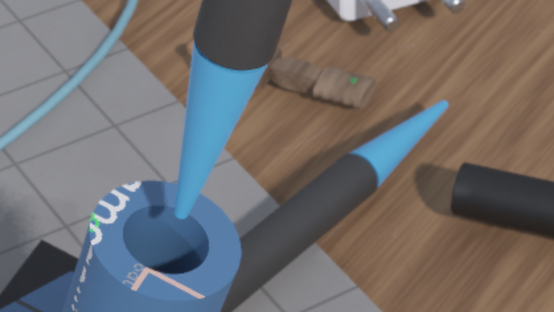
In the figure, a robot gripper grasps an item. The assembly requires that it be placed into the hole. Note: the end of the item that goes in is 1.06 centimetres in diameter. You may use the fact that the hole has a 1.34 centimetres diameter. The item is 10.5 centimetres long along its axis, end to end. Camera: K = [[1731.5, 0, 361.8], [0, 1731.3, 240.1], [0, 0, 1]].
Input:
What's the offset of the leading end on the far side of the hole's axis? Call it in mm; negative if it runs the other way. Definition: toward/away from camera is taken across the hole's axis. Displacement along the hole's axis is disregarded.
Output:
-1

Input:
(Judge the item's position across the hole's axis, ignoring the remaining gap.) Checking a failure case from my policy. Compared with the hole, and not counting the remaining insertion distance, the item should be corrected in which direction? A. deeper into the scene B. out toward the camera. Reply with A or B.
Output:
A

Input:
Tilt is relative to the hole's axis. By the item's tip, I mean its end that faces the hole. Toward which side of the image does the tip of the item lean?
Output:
Right

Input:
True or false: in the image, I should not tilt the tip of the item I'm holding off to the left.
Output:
False

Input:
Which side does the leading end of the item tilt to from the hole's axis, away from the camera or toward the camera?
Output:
Toward

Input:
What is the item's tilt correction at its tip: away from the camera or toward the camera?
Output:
The tip needs 3° away from the camera.

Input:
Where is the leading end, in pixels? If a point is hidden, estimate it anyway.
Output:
(181, 213)

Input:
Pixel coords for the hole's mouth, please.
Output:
(166, 239)

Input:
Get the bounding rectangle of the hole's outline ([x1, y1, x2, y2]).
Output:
[122, 205, 209, 274]

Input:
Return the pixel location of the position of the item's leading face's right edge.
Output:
(187, 216)

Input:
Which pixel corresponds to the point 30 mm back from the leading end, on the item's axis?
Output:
(227, 63)

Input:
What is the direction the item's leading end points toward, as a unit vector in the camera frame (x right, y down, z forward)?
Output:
[-0.28, 0.67, 0.69]

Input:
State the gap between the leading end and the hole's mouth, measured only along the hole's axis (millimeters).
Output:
8 mm

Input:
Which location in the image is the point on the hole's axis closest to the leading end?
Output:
(177, 206)

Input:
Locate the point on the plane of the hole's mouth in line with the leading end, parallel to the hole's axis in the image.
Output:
(169, 246)
